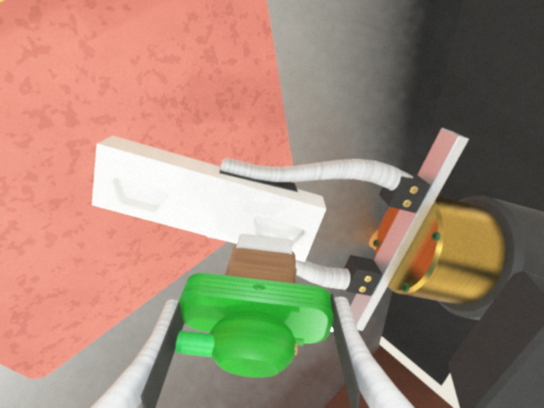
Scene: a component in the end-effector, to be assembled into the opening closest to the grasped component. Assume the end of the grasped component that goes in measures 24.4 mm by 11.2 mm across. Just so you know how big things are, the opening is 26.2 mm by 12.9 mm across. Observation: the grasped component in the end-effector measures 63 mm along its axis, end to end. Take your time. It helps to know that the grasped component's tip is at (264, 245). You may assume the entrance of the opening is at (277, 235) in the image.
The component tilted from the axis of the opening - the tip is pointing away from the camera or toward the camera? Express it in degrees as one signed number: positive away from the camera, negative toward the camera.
-5
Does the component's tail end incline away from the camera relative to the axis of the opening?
yes
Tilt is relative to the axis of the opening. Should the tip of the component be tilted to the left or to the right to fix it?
The tip should be tilted to the left.
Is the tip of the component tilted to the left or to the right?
The tip is tilted to the right.
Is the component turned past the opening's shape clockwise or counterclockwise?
counterclockwise
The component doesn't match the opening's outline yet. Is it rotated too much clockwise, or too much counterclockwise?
It's rotated too much counterclockwise.
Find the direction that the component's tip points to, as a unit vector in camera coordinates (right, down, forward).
[0.06, -0.49, 0.87]
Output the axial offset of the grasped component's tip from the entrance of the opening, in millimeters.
12.7 mm
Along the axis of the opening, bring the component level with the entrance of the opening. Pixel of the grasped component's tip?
(265, 231)
